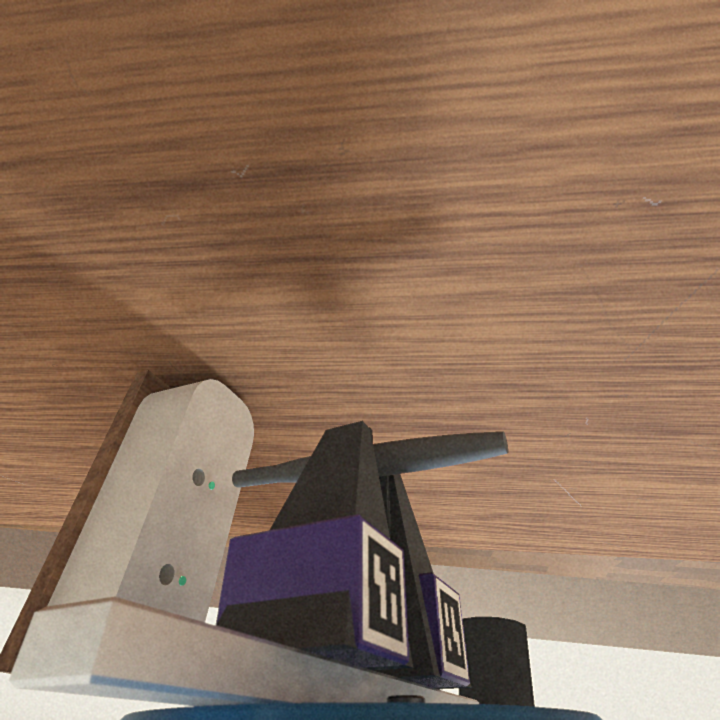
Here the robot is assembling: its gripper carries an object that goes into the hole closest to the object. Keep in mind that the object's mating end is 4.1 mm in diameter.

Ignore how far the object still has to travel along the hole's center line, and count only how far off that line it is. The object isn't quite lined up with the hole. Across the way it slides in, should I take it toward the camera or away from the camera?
away
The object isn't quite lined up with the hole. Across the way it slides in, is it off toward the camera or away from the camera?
toward
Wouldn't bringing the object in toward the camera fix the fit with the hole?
No
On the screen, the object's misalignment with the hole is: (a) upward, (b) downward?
(b) downward
